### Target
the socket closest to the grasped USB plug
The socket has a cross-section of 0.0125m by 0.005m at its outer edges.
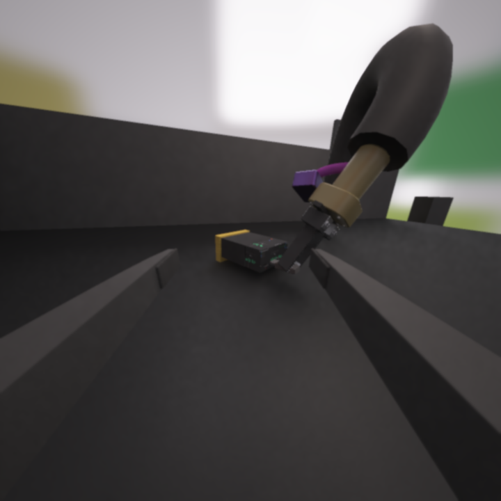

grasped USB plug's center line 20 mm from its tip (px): (281,264)
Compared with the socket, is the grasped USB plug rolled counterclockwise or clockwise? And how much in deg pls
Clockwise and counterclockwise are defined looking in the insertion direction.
Can't tell exactly from this view: somewhere between 38° clockwise and 20° counterclockwise. A closer look or another angle would help.
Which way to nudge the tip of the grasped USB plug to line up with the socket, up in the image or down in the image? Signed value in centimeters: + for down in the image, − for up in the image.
0.85
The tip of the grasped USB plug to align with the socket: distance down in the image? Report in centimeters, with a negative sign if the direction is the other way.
0.85
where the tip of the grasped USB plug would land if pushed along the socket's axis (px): (269,260)
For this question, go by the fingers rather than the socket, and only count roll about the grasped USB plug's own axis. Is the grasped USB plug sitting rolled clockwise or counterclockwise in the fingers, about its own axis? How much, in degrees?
Unclear from this view: probably between 18° counterclockwise and 76° counterclockwise. I'd look again from closer, or from another side.
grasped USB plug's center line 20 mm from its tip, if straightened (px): (282,265)
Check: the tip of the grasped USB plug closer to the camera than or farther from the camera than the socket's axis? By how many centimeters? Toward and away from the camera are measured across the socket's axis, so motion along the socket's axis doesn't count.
Can't tell exactly from this view: somewhere between 0.50 cm closer and 0.80 cm farther. I'd look again from closer, or from another side.
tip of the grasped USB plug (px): (272,261)
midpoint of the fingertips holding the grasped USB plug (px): (286,268)
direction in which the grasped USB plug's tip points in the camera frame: [-0.70, -0.22, 0.68]
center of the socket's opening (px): (266,264)
